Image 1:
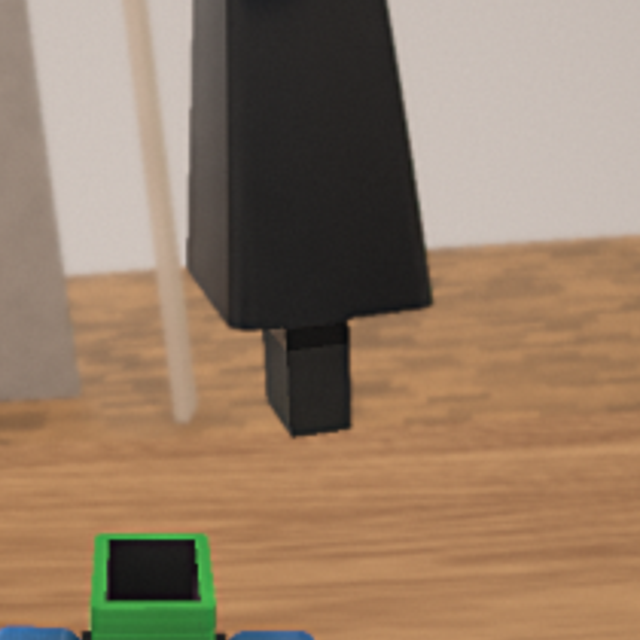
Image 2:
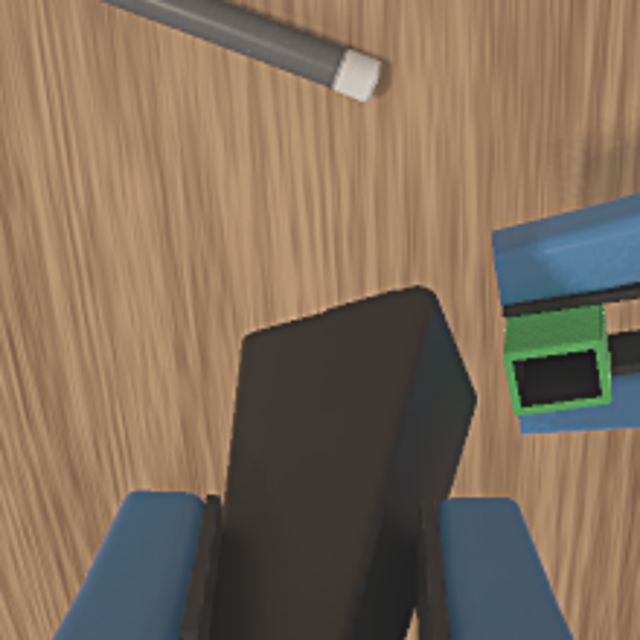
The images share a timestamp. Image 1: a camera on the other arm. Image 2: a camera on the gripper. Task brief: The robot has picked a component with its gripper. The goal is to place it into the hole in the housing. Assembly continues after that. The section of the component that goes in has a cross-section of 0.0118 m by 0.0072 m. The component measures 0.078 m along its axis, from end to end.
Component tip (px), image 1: (308, 416)
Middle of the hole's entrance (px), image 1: (152, 568)
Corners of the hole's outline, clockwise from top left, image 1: (108, 539), (194, 539), (200, 601), (105, 601)
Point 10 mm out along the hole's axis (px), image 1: (152, 475)
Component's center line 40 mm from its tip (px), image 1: (289, 71)
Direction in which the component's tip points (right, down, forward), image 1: [0.08, 0.95, 0.31]
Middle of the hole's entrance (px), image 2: (557, 378)
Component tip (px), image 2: (370, 317)
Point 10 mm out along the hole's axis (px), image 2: (557, 410)
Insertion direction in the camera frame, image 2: [0.18, -0.35, 0.92]
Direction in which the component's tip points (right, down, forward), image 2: [0.14, -0.42, 0.90]
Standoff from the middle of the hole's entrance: 6 mm
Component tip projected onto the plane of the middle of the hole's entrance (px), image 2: (376, 299)
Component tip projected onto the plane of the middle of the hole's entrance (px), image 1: (306, 467)
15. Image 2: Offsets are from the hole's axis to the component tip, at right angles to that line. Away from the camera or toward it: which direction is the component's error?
Toward the camera.
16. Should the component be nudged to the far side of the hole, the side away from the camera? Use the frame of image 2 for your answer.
Yes
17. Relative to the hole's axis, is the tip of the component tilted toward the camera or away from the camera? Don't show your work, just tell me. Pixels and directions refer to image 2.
Toward
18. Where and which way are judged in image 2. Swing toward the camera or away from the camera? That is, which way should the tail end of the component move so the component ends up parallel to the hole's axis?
Toward
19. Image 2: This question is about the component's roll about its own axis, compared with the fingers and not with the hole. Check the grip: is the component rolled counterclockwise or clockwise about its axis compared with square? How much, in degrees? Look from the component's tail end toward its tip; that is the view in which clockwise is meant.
Counterclockwise, 22.5°
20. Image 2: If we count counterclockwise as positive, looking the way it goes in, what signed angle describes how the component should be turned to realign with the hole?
-7.9°
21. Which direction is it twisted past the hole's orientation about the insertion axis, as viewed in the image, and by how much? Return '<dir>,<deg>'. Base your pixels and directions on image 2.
counterclockwise,7.9
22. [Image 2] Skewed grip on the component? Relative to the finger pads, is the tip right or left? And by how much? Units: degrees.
Right, 6.4°
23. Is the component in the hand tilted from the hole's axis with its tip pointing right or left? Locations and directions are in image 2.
Left
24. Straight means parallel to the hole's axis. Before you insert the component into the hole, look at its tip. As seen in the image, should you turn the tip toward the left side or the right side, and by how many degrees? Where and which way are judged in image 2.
The right side, 3.1 degrees
